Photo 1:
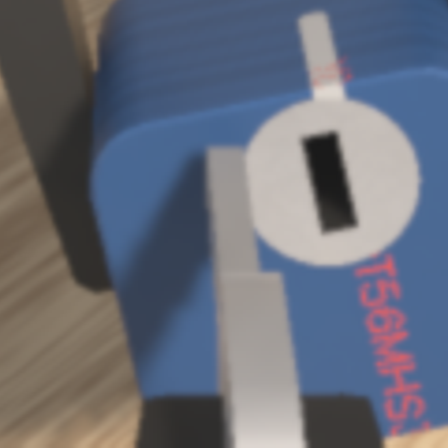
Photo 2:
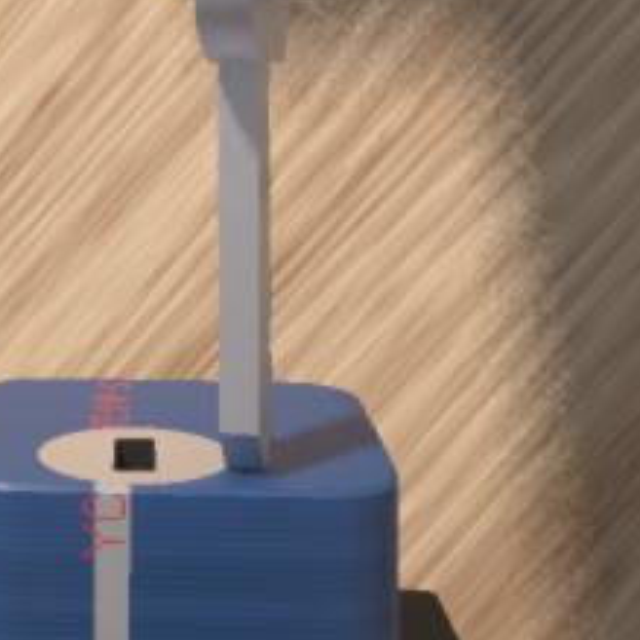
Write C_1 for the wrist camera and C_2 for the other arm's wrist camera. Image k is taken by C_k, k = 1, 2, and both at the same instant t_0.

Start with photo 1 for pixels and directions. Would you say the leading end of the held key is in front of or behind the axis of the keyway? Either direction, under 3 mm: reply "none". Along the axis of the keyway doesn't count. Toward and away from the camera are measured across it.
none
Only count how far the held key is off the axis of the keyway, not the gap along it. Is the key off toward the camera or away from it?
toward
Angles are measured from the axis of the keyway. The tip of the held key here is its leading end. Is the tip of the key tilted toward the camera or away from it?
toward
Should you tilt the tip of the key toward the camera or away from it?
away
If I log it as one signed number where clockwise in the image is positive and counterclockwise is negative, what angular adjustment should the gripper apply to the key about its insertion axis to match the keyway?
-11.5°
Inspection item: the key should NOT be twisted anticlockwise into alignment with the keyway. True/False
False
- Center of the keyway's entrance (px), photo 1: [329, 182]
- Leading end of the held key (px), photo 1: [224, 177]
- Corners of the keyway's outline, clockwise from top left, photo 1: [299, 137], [337, 129], [359, 226], [321, 234]
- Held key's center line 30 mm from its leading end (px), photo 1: [248, 405]
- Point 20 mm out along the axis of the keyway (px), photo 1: [355, 314]
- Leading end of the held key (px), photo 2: [246, 463]
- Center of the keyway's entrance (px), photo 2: [134, 454]
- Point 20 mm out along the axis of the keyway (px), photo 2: [135, 181]
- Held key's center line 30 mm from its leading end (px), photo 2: [246, 43]
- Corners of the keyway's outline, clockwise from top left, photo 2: [114, 438], [155, 439], [156, 472], [112, 471]
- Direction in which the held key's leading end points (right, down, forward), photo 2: [0.00, 1.00, -0.05]
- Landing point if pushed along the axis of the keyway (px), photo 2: [246, 466]
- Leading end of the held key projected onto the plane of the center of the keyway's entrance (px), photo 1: [224, 175]
